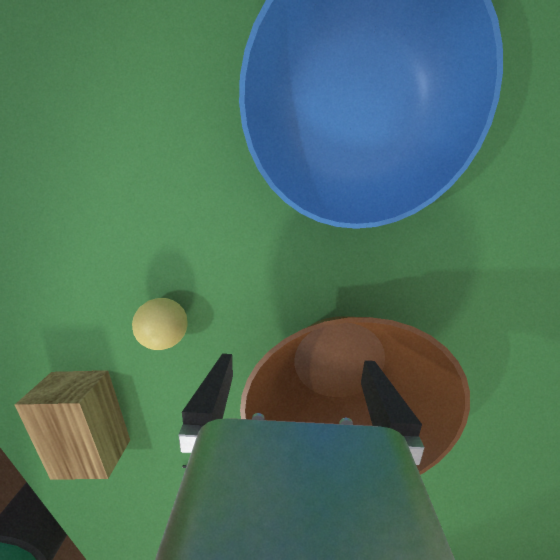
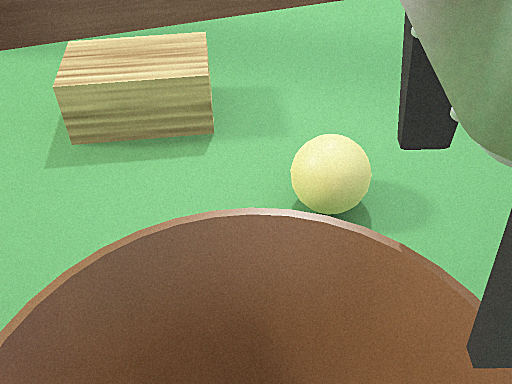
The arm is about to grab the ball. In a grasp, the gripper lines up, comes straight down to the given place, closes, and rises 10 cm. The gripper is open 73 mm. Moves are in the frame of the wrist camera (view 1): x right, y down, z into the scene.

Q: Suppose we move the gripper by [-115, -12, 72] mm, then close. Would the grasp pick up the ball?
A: Yes
